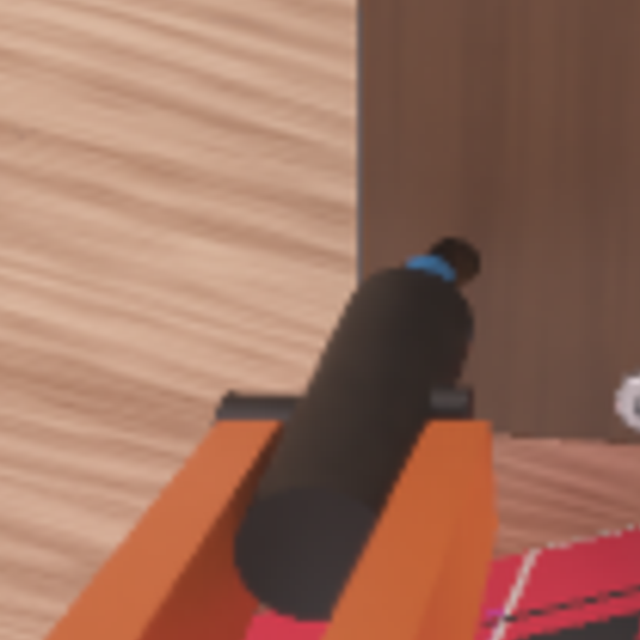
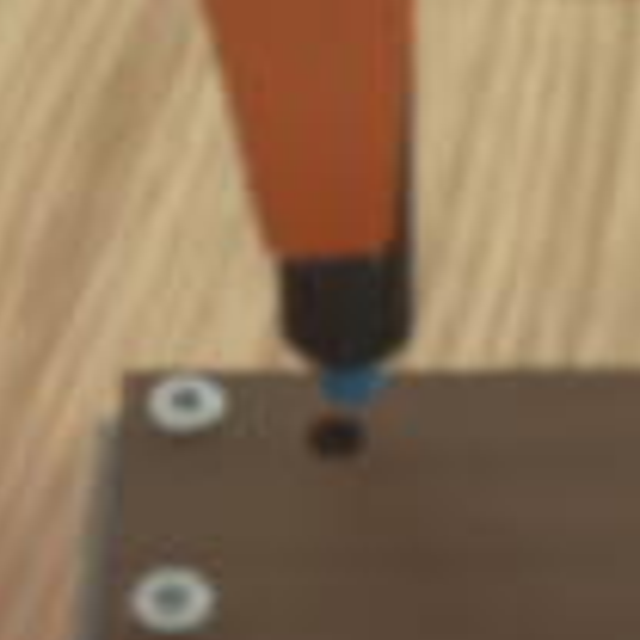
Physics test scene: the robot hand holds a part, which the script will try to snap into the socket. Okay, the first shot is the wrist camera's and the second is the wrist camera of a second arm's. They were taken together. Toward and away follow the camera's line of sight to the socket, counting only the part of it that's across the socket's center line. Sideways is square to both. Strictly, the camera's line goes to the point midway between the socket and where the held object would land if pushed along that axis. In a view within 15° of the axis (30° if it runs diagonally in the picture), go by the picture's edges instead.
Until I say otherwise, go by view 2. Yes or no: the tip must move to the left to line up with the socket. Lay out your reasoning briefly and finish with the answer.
Tip at (349, 386), socket at (336, 437)
Gap along the axis ≈ 4.6 mm
Pushed straight in, it lands at (350, 427)
Its miss has a component of 14.1 px to the right
Scale that way ≈ 12.98 px/mm
Offset = 14.1 / 12.98 = 1.1 mm
Answer: Yes
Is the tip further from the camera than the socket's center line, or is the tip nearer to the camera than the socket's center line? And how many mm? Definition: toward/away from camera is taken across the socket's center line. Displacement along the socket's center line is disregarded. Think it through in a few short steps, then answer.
View 2: tip at (349, 386), socket at (336, 437)
View 1: tip at (427, 278), socket at (453, 262)
Let g be the gap along the axis, d the offset away from view 2's camera, and s the offset to the right in view 2
s ≈ 1.1 mm
In view 2 it looks 3.9 mm out along the axis: 0.68 g + 0.73 d = 3.9
In view 1 it looks -1.4 mm across the axis (right is positive): -0.91 d - 0.4 s = -1.4
Solving: g = 4.6 mm, d = 1.1 mm
Answer: 1.1 mm further
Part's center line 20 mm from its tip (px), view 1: (369, 418)
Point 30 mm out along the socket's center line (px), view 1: (352, 478)
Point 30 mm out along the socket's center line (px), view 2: (325, 142)
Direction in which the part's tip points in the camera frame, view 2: [0.05, 0.71, 0.71]
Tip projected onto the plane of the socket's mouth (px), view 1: (441, 250)
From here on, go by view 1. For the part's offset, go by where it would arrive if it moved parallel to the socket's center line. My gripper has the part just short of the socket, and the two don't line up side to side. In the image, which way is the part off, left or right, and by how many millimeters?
Left, 1.4 mm
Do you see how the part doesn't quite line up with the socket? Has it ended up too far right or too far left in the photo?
It's ended up too far left.
